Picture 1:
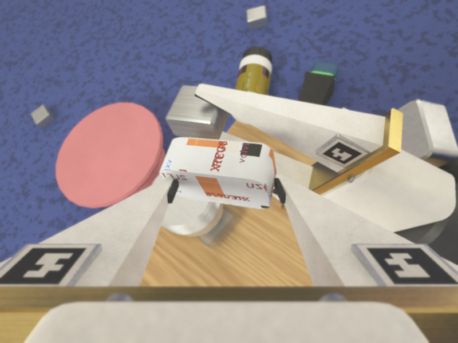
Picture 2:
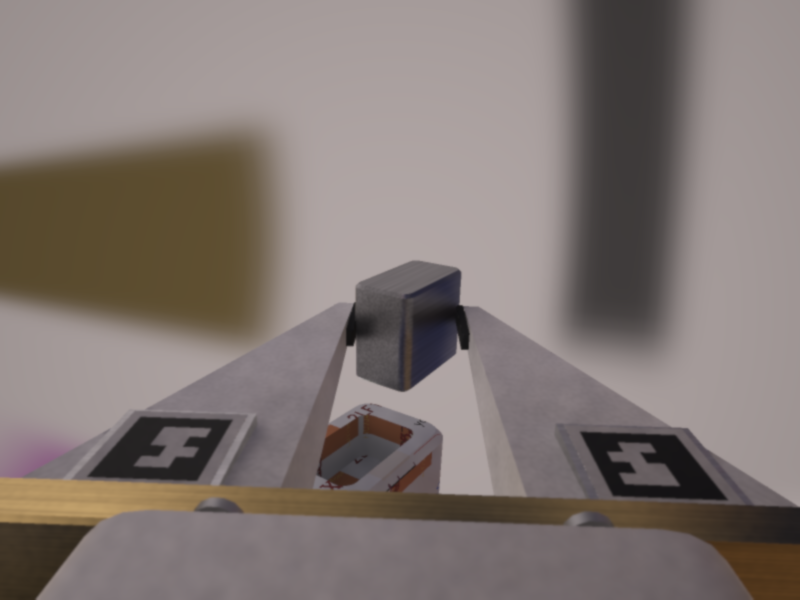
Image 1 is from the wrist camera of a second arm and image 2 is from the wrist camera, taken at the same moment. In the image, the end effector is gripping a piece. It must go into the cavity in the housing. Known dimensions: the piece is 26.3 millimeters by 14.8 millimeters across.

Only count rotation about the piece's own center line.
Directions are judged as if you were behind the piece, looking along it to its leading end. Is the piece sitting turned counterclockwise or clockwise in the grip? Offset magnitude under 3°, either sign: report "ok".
Clockwise

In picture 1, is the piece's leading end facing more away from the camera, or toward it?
Toward

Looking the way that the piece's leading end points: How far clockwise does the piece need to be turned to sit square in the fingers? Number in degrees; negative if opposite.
-31

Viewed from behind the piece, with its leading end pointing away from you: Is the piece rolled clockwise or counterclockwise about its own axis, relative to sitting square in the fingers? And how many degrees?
Clockwise, 31°
